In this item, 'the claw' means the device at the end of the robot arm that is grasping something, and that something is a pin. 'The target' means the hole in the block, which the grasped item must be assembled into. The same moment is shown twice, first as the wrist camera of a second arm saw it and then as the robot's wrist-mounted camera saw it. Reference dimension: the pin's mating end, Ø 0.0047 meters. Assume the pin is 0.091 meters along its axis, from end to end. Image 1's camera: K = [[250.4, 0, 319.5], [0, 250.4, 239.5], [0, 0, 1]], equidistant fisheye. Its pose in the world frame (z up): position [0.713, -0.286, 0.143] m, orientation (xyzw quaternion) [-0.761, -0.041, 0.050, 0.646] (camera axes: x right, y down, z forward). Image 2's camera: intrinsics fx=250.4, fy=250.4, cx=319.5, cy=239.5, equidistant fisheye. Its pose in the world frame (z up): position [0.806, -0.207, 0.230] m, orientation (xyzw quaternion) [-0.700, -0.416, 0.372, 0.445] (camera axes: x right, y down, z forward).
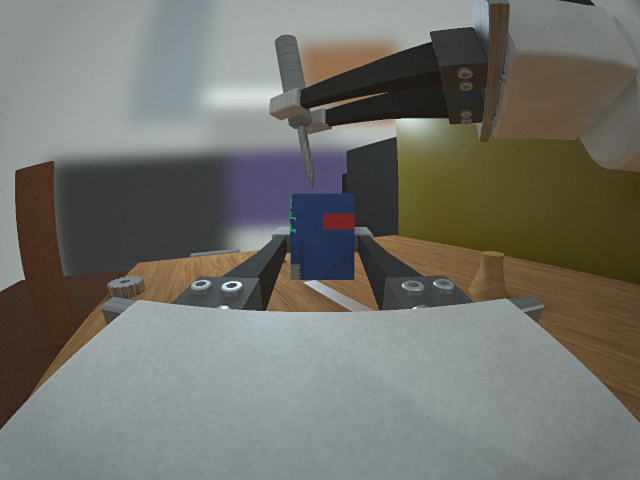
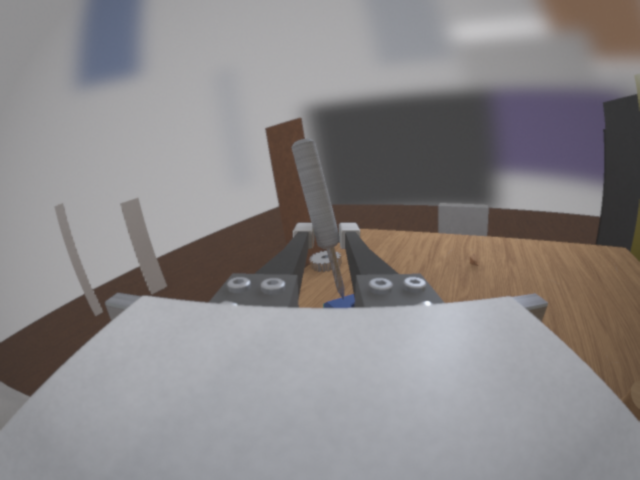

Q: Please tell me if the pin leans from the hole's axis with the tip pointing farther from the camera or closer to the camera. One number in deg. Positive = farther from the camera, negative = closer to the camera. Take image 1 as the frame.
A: 10.6
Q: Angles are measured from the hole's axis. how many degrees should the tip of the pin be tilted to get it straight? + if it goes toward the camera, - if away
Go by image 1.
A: +10.6°
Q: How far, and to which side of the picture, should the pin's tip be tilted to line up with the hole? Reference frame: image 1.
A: 10.0° to the left
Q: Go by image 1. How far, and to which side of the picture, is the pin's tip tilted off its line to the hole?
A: 10.0° to the right
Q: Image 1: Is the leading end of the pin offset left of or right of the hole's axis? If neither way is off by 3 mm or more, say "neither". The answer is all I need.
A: Left
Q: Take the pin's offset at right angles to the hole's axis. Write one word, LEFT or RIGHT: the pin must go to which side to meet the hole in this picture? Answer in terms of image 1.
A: RIGHT
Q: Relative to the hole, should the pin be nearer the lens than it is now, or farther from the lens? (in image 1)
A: Farther
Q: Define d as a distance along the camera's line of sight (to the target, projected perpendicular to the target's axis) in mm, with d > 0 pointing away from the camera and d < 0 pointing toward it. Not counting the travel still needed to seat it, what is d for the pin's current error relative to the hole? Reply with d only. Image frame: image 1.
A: -6.8
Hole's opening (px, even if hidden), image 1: (321, 197)
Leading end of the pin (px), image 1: (312, 187)
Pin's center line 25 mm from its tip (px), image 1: (304, 140)
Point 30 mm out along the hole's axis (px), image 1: (321, 145)
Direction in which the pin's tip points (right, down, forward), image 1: [0.18, 0.97, 0.19]
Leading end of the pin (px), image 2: (343, 299)
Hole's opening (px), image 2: (357, 305)
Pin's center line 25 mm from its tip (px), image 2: (333, 259)
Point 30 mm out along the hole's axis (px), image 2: (360, 258)
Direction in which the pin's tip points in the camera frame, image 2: [0.25, 0.95, 0.21]
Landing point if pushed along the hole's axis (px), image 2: (343, 305)
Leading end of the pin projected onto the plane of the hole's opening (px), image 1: (312, 195)
